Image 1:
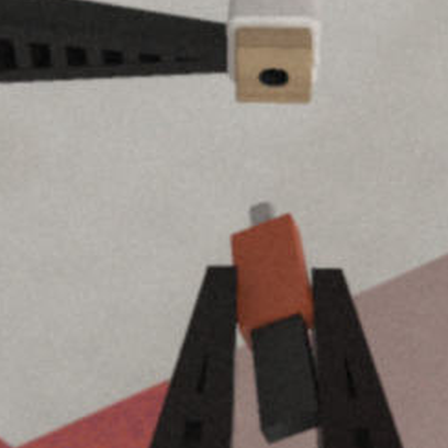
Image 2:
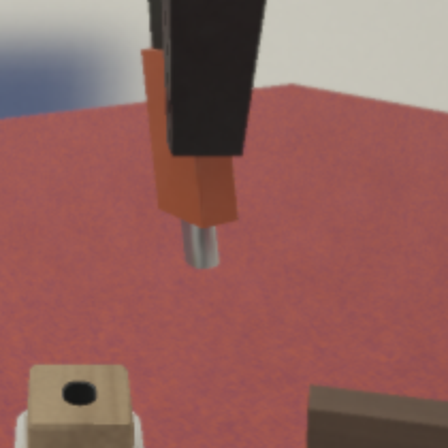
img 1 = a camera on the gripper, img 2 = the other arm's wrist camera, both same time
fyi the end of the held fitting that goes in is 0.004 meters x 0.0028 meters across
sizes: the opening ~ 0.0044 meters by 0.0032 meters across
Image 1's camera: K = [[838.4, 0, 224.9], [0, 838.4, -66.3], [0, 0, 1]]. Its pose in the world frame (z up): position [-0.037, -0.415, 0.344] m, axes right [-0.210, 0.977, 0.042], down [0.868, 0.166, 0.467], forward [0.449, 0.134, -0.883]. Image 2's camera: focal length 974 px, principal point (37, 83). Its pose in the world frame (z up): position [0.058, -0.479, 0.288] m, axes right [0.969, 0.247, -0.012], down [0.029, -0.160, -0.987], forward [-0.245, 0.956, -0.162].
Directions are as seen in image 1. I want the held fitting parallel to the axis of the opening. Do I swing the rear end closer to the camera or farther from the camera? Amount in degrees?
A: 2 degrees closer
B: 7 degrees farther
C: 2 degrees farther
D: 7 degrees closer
B

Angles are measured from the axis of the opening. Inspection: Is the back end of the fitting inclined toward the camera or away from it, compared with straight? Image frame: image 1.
The back end is inclined 7° toward the camera.

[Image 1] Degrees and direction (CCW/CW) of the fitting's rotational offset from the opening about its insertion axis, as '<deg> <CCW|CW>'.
22 CCW

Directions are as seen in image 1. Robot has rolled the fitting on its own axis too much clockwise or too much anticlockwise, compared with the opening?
anticlockwise

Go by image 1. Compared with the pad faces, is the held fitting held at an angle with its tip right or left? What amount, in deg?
6 degrees left

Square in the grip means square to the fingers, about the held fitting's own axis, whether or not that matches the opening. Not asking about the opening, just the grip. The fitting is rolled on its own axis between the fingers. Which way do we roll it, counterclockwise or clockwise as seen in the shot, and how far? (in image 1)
Clockwise, 23°

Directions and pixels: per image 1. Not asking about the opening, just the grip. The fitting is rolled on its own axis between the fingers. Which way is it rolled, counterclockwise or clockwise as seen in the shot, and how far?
Counterclockwise, 23°

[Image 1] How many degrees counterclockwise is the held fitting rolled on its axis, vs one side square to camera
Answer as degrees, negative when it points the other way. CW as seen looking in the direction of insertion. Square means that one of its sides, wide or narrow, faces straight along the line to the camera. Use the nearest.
16

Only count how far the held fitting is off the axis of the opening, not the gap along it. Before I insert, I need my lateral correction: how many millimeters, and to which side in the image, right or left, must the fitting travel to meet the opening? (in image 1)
2 mm, right

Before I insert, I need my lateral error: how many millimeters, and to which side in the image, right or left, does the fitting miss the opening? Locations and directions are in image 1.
2 mm, left

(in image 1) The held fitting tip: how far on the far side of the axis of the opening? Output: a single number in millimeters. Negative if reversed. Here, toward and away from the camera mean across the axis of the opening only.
12

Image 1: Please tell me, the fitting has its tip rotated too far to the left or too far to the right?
Too far to the left.
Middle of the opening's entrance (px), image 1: (273, 77)
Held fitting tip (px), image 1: (261, 210)
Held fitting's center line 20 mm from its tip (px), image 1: (277, 319)
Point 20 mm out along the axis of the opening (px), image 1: (274, 171)
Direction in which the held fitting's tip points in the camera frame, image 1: [-0.06, -0.36, 0.93]
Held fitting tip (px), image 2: (202, 262)
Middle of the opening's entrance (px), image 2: (79, 392)
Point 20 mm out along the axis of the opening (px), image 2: (80, 213)
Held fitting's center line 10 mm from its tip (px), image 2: (191, 164)
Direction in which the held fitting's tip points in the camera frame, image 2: [0.12, 0.98, 0.14]
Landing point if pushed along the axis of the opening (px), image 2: (196, 402)
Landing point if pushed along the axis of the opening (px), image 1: (262, 136)

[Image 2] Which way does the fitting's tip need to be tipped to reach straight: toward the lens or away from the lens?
Away from the lens, by 5°.

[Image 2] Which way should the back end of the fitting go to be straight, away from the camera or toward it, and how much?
Toward the camera, 5 degrees.

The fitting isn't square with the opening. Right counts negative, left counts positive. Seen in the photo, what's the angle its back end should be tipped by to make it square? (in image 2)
-7°
